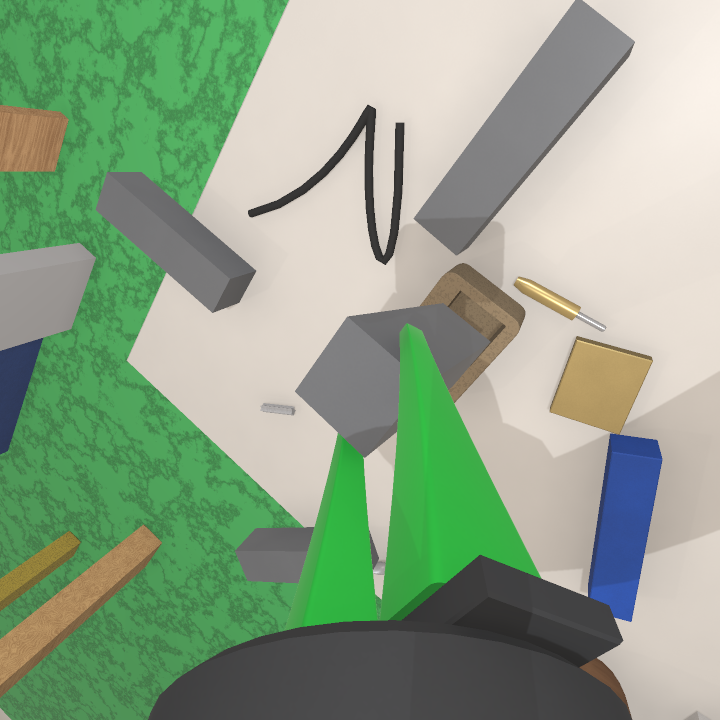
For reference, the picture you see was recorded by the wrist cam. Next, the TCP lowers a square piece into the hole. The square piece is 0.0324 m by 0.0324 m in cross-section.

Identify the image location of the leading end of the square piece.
(447, 345)
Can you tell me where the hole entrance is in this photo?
(465, 329)
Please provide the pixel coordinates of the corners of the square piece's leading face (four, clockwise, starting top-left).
(443, 303), (490, 341), (451, 387), (407, 348)
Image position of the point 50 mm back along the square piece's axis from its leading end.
(420, 357)
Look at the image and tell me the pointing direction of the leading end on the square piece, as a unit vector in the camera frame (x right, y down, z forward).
[0.40, -0.14, 0.91]
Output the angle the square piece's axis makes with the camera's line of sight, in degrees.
15°
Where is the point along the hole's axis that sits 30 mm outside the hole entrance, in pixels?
(453, 344)
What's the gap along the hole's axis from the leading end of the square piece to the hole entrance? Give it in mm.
27.6 mm
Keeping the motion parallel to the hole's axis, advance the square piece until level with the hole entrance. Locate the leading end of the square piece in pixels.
(458, 331)
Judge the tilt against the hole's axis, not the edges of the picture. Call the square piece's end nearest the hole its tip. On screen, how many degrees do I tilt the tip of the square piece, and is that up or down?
11°, up
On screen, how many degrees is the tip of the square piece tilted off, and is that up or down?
11°, down
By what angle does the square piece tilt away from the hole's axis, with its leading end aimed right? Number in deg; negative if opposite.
1
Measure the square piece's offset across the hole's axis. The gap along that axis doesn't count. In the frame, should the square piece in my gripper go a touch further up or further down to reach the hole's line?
up
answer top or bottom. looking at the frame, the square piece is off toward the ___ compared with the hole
bottom
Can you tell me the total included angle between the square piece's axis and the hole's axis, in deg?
11°
